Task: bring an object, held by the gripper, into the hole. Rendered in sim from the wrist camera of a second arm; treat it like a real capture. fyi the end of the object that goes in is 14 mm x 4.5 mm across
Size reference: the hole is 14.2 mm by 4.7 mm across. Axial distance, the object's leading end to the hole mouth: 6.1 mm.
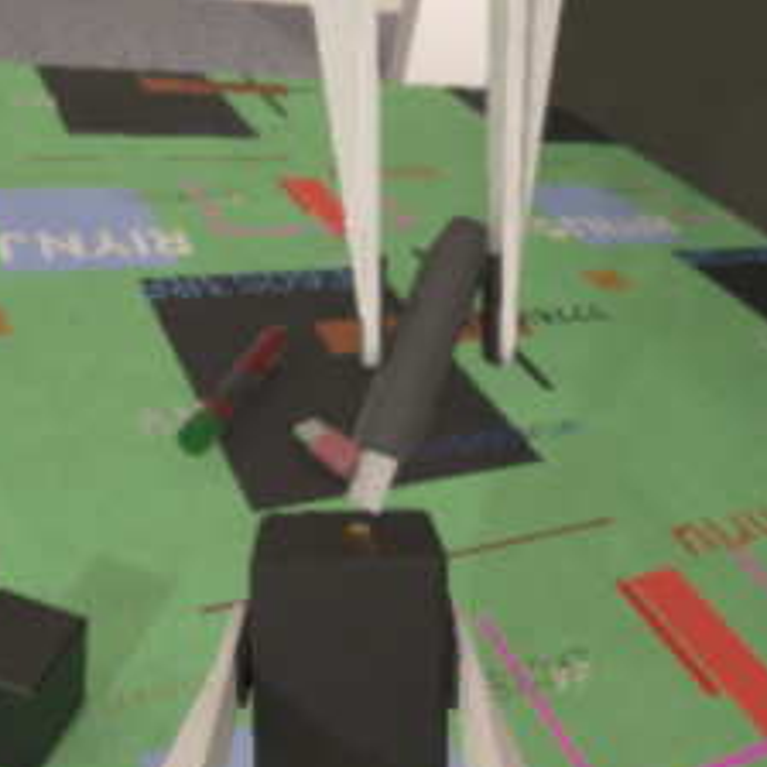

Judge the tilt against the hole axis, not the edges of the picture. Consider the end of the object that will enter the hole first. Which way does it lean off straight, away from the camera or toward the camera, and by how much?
Toward the camera, 13°
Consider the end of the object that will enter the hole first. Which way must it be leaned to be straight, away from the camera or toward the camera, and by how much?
Away from the camera, 13°
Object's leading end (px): (360, 505)
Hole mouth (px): (355, 538)
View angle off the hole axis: 72°
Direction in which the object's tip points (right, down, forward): [-0.36, 0.93, -0.11]
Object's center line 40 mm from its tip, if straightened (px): (358, 257)
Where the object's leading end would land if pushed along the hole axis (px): (361, 541)
